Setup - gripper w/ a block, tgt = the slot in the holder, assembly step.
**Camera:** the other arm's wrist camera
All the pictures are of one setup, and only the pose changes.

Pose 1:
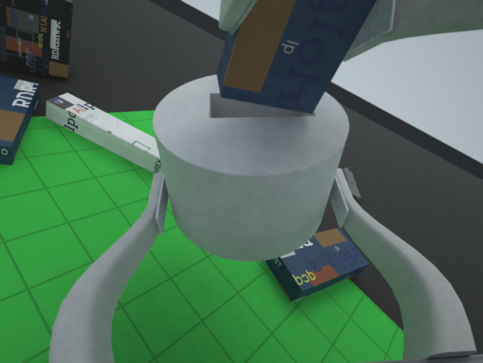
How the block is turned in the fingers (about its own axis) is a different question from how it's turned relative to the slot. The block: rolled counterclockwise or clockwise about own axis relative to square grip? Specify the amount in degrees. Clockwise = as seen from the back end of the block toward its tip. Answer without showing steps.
0°

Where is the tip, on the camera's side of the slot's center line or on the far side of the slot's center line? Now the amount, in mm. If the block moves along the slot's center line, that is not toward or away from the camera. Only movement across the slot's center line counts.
Camera's side, 6.8 mm

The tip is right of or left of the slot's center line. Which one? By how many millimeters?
Right, 1.4 mm

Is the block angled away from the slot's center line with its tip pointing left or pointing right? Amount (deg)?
Left, 17°

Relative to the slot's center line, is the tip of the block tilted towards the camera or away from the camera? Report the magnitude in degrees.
Away, 3°
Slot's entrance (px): (260, 104)
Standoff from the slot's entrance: 7.1 mm

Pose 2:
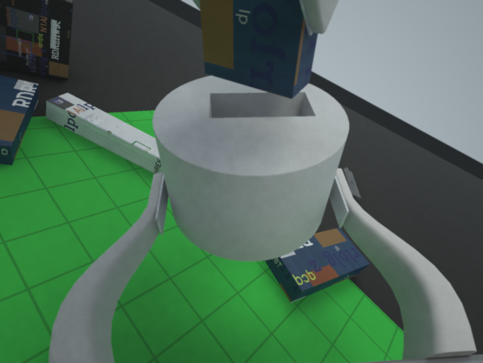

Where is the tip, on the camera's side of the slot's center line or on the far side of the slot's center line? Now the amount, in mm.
Camera's side, 5.0 mm

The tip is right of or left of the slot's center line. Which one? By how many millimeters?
Left, 2.0 mm

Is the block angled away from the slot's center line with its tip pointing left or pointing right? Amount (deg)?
0°

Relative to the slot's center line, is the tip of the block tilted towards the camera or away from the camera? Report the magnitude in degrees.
0°
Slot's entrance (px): (260, 104)
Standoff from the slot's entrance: 12.1 mm
